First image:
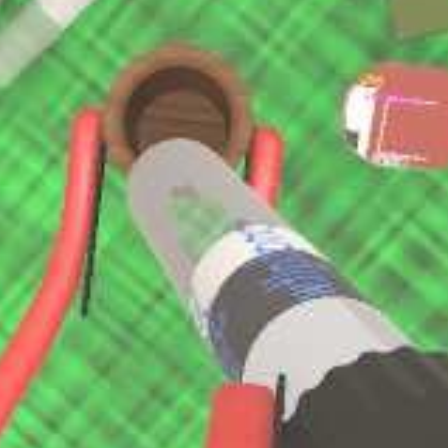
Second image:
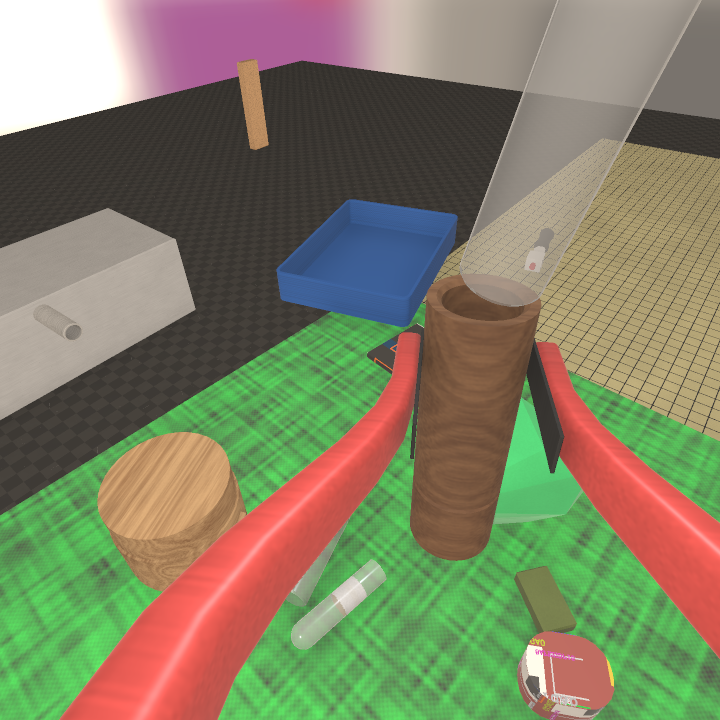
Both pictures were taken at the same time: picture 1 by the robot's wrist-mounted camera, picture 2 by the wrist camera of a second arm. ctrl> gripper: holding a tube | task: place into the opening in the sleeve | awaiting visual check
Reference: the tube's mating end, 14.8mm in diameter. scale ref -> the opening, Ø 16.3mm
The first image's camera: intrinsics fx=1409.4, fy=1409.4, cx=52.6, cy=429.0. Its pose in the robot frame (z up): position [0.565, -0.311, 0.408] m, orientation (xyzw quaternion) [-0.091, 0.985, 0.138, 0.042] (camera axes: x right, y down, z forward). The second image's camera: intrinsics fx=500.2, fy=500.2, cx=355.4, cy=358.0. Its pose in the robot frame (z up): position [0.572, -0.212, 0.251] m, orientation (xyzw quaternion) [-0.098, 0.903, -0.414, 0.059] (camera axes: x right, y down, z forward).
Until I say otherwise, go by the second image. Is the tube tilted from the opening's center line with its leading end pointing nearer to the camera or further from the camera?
further

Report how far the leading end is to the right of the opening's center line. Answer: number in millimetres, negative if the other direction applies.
2.4

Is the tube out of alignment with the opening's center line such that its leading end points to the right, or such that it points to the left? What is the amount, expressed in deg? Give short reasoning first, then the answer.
Leading end at (499, 281)
30 mm back along its center line: (580, 100)
If it were straight, that would be at (531, 85)
The difference has a component of 50.3 px to the right
At about 7.8 px/mm, that's 50.3 / 7.8 = 6.4 mm
Its rear end leans asin(6.4 / 30) = 12° that way, so its leading end points to the left
Answer: 12° left

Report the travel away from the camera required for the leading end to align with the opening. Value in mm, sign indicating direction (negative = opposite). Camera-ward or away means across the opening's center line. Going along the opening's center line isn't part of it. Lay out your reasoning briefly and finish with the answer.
Leading end at (499, 281), opening at (482, 297)
Gap along the axis ≈ 8.4 mm
Pushed straight in, it lands at (492, 323)
Its miss has a component of 24.0 px nearer to the camera
Scale that way ≈ 2.5 px/mm
Offset = 24.0 / 2.5 = 9.6 mm
Answer: 9.6
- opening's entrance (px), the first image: (177, 121)
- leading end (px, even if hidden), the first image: (176, 189)
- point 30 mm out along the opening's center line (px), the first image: (173, 109)
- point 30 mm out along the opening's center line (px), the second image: (506, 136)
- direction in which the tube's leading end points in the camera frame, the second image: [-0.15, 0.68, 0.72]
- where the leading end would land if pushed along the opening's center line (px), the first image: (177, 189)

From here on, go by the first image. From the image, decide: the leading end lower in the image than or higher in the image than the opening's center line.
lower

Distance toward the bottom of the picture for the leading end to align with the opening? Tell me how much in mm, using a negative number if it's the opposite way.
-9.9
